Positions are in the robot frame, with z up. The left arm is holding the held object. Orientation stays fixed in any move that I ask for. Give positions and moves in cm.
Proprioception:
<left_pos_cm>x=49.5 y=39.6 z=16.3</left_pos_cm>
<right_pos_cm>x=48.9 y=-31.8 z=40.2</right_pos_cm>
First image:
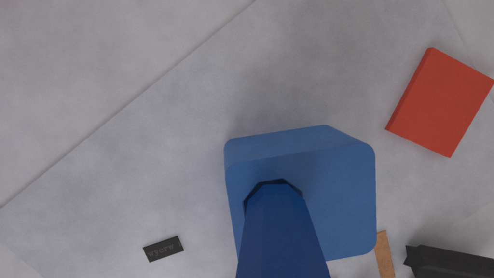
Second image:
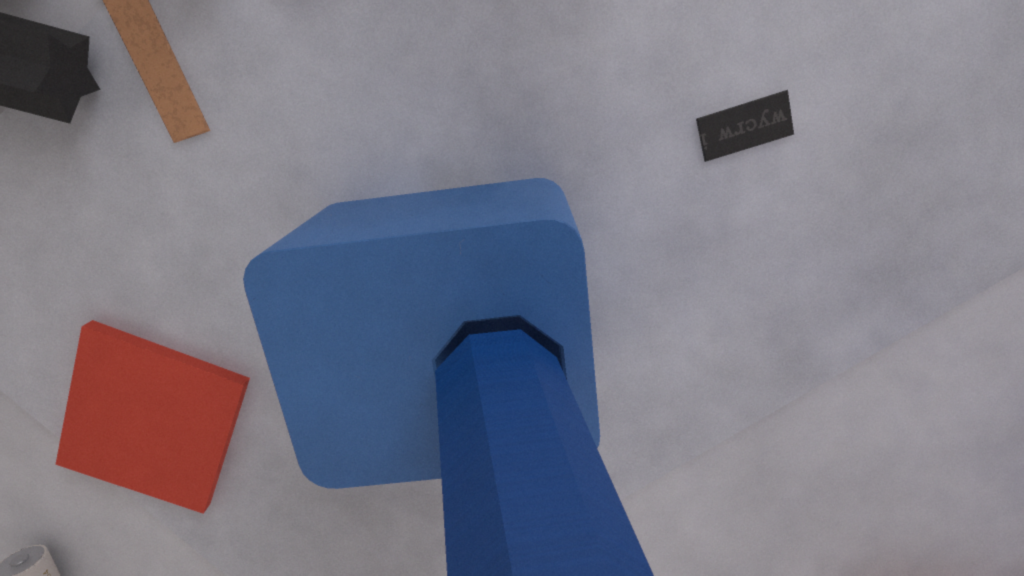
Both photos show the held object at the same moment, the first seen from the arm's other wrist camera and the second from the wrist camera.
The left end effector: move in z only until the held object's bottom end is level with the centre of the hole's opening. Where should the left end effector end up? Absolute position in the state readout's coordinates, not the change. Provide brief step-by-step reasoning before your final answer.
Now at x=49.5 y=39.6 z=16.3
Move by x=0.0 y=0.0 z=-0.3
x: 49.5 + 0.0 = 49.5
y: 39.6 + 0.0 = 39.6
z: 16.3 - 0.3 = 16.0
Answer: x=49.5 y=39.6 z=16.0
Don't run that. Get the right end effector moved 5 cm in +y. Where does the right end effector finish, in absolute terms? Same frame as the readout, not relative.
x=48.9 y=-26.8 z=40.2
